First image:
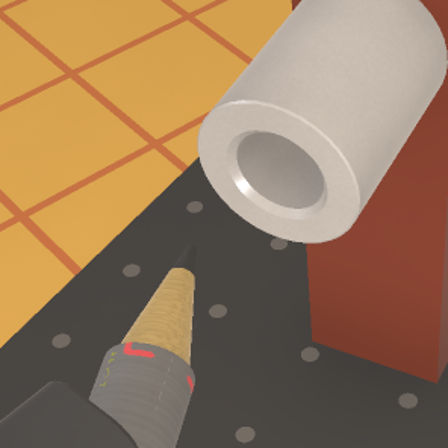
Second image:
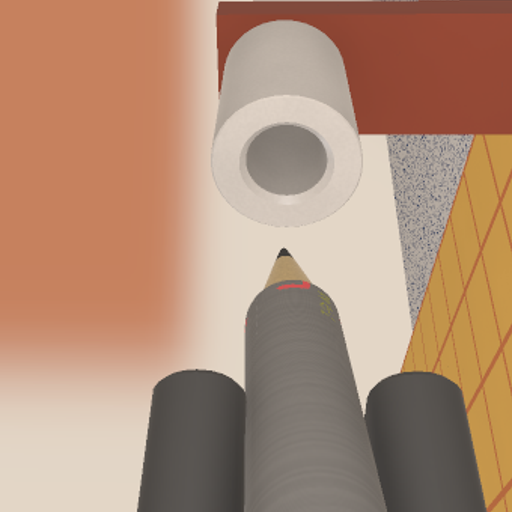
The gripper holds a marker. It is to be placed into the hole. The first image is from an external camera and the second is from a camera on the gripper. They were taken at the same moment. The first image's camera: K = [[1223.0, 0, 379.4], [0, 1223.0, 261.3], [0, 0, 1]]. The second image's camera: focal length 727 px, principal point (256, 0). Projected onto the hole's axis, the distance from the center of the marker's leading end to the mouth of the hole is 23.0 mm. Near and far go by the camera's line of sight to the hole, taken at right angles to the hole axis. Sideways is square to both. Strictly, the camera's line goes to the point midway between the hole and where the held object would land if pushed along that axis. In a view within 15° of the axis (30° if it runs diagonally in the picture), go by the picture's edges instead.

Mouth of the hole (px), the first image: (276, 176)
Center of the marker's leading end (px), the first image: (191, 247)
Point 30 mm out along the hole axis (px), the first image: (196, 286)
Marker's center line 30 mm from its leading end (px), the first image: (144, 387)
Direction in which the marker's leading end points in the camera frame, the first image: [0.15, -0.75, 0.65]
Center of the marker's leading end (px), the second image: (283, 251)
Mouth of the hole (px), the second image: (286, 164)
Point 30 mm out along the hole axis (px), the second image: (289, 255)
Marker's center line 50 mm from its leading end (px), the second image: (304, 425)
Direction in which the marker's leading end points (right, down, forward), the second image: [-0.01, -0.09, 1.00]
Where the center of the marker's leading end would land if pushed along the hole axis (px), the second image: (282, 183)
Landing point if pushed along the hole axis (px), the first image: (252, 165)
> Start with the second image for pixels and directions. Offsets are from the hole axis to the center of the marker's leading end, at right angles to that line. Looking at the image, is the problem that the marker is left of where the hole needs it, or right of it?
It's left of it.
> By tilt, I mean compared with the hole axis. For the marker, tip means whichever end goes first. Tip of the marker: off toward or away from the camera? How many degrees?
Away, 14.6°
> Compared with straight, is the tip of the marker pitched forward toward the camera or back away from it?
The tip is pitched back away from the camera.
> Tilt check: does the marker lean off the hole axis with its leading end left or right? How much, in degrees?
Left, 2.6°
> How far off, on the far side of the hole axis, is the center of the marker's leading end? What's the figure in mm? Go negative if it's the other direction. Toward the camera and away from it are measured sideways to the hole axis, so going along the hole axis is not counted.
4.8
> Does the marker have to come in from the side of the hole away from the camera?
Yes
